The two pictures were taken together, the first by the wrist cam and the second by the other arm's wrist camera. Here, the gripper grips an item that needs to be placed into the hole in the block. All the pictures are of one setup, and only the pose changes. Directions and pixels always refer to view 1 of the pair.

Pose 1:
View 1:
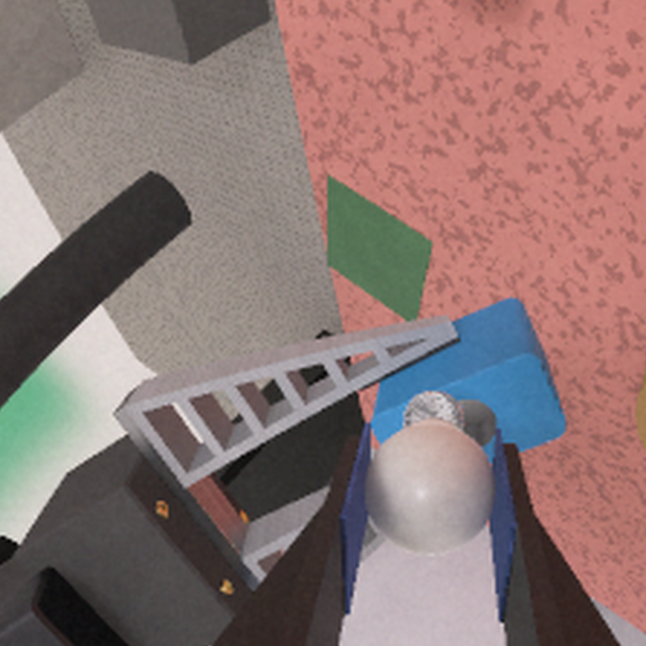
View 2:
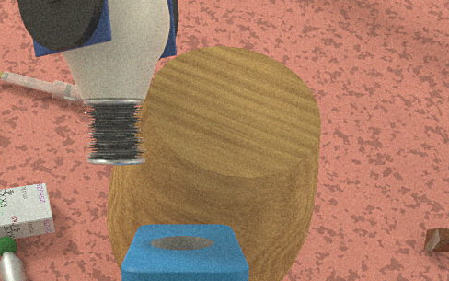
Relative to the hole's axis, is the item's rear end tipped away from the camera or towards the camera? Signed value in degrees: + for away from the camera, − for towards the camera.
0
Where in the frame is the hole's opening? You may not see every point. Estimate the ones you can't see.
(467, 425)

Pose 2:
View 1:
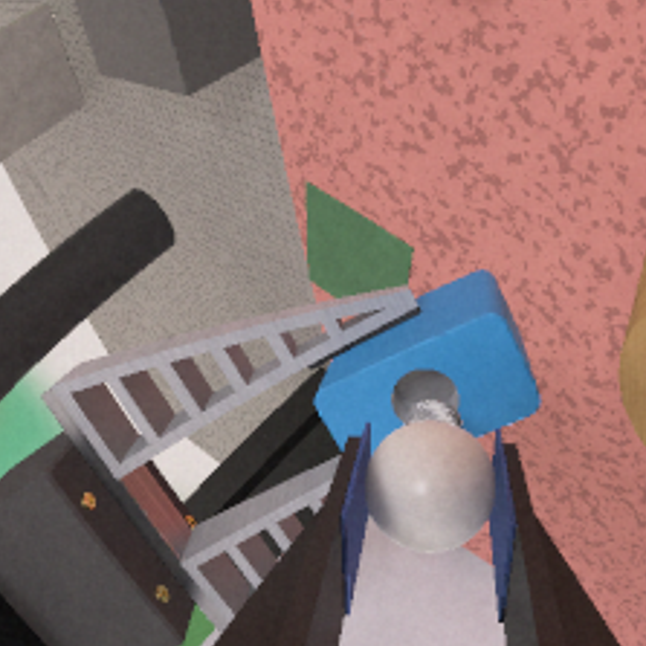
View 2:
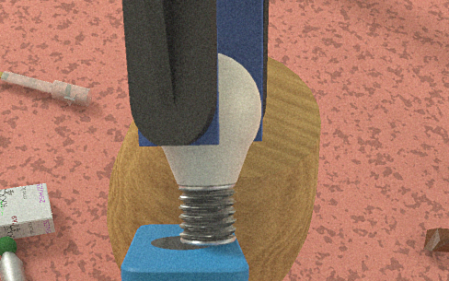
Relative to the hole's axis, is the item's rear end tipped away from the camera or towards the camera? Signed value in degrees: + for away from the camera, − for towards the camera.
-2
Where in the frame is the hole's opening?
(425, 400)

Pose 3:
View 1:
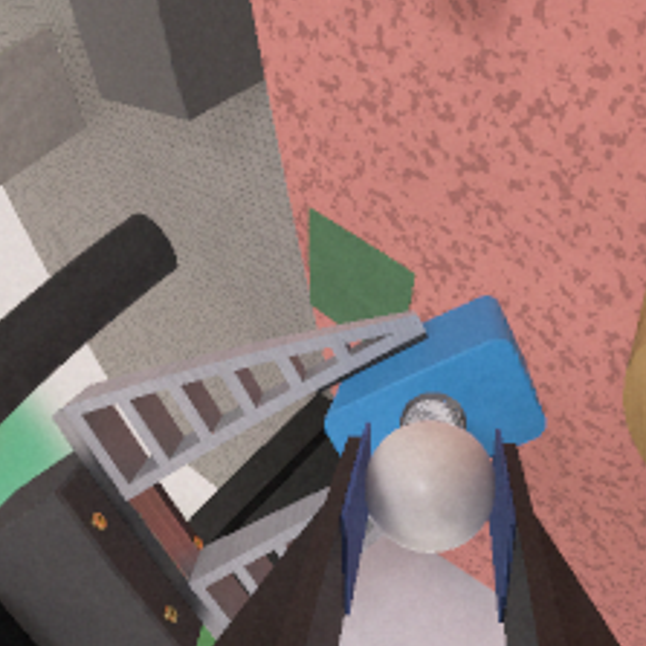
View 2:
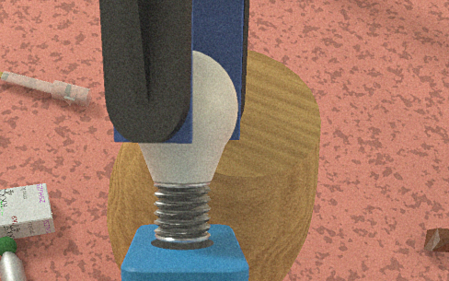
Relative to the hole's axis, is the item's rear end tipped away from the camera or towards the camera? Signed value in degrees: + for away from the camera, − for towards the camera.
0
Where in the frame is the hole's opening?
(433, 423)

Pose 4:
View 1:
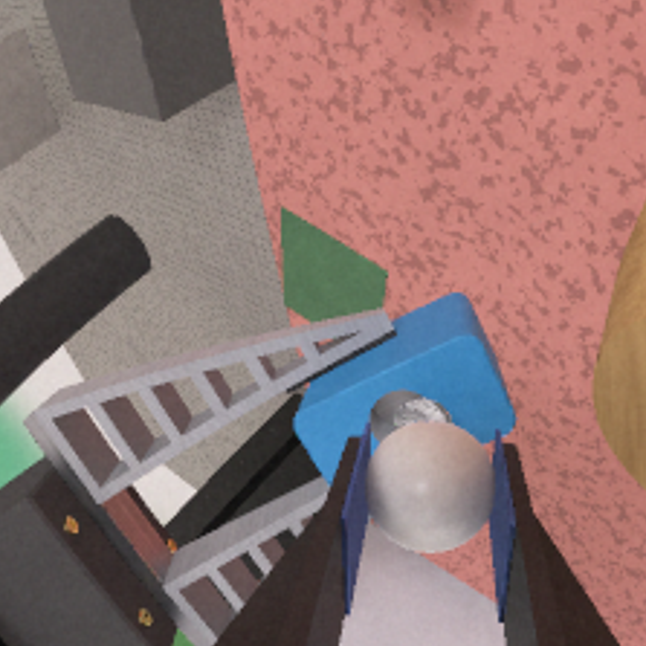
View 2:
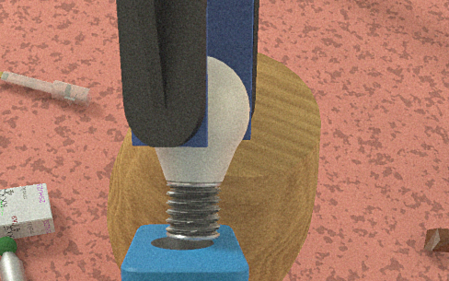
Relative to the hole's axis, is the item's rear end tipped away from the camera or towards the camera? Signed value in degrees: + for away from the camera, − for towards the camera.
0
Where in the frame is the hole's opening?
(402, 421)

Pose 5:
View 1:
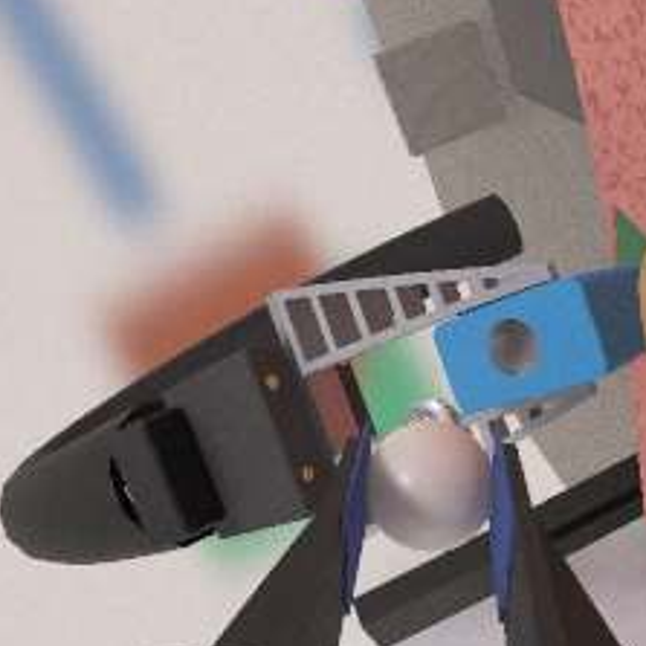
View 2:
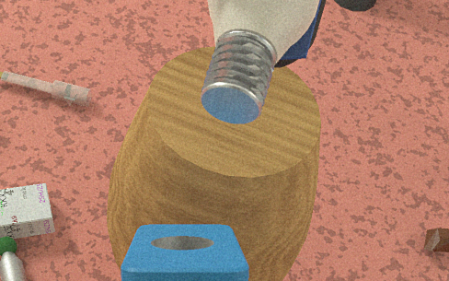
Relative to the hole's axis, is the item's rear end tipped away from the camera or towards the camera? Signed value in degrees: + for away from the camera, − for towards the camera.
-30
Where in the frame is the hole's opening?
(512, 348)

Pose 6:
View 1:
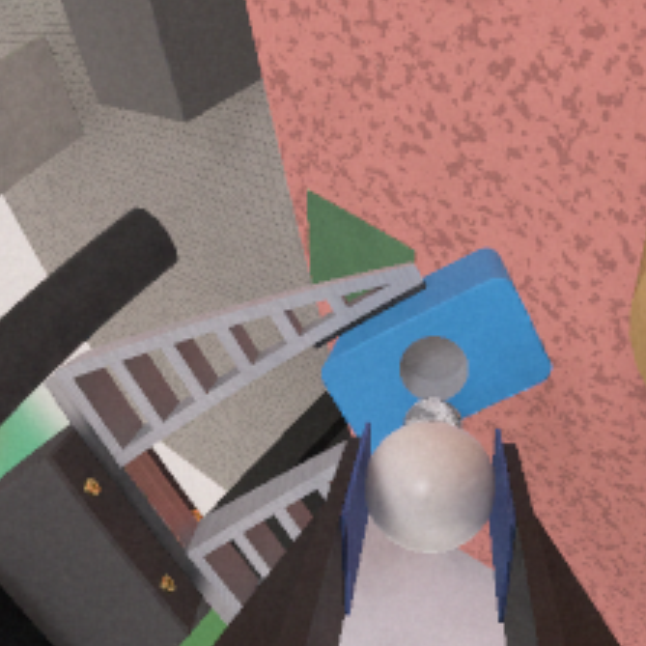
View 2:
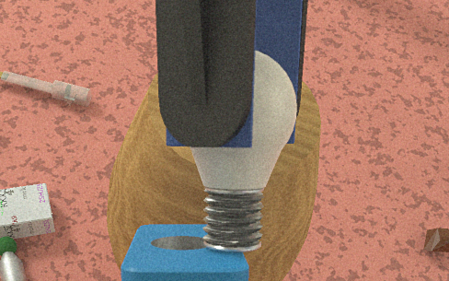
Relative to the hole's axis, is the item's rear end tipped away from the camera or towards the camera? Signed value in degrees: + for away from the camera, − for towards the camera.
1
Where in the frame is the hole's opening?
(433, 369)
